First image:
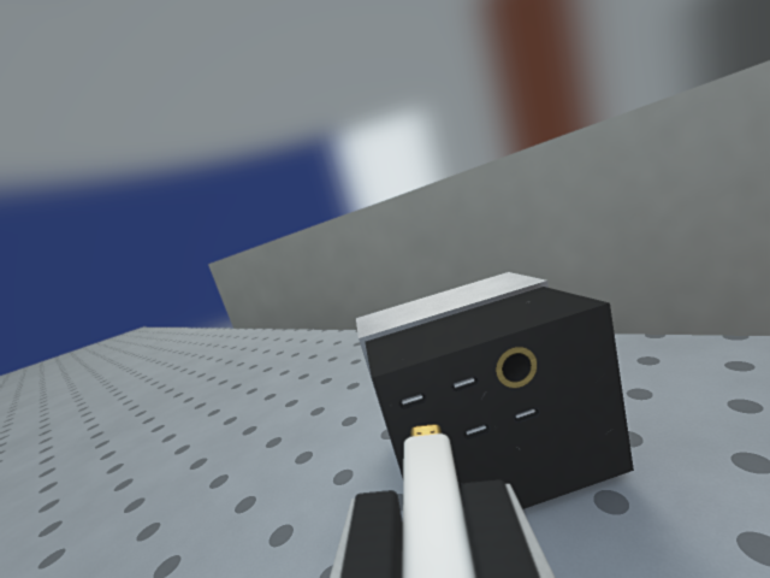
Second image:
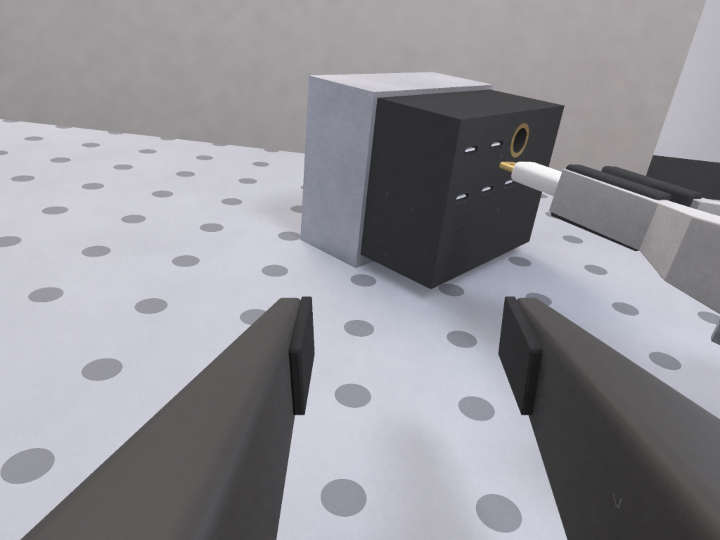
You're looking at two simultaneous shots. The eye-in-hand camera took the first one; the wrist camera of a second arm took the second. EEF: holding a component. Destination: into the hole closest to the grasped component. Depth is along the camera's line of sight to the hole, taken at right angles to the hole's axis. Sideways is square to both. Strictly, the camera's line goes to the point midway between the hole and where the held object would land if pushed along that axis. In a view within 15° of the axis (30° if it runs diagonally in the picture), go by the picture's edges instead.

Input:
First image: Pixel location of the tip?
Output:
(425, 429)

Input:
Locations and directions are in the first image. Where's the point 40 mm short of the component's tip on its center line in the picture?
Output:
(438, 573)

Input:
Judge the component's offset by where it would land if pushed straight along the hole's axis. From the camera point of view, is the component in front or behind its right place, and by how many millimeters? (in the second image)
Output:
Behind, 0.8 mm

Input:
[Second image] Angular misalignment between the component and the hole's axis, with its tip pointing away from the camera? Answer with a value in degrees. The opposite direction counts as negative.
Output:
10

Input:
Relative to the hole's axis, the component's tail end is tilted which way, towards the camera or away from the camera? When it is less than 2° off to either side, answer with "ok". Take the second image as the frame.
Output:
towards

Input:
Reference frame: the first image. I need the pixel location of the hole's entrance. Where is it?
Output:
(412, 401)

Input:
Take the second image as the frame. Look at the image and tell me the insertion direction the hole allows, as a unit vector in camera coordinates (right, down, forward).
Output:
[-0.73, -0.38, 0.57]

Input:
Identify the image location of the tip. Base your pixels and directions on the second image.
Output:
(506, 165)

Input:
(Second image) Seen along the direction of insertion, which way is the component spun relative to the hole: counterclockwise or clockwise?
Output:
It's spun clockwise.

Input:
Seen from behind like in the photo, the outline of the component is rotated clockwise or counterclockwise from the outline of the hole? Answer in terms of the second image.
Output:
clockwise

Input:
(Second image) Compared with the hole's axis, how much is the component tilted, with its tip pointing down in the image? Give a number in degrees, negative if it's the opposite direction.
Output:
-3

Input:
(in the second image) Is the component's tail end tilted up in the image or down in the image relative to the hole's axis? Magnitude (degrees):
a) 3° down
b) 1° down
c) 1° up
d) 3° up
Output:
a

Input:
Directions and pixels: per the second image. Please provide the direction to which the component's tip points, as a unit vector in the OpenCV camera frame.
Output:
[-0.60, -0.42, 0.68]

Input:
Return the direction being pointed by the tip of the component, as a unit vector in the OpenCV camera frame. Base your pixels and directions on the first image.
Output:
[0.06, -0.23, 0.97]

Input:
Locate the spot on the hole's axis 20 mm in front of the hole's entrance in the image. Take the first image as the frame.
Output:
(427, 436)

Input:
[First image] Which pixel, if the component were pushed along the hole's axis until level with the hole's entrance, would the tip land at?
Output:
(415, 404)

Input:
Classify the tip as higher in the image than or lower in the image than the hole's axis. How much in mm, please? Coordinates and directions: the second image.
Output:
lower, 1.3 mm

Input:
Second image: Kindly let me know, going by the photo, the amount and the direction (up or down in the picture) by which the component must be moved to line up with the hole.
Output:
Up, 1.3 mm

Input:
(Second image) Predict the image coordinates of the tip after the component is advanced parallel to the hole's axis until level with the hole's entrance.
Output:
(471, 154)

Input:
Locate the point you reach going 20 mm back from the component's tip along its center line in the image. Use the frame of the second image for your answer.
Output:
(554, 182)

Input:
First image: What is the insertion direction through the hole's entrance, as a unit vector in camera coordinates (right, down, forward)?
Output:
[-0.12, -0.18, 0.98]

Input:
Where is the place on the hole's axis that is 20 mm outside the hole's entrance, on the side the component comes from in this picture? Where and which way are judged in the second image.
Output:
(521, 165)

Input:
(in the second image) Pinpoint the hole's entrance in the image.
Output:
(471, 150)
